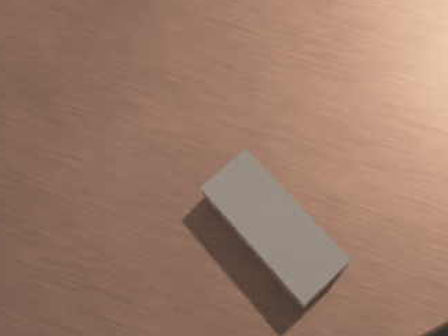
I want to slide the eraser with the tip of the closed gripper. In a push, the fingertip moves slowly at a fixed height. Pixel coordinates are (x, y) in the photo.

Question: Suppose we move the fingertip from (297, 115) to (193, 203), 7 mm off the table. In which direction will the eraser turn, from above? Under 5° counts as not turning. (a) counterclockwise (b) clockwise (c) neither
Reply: a
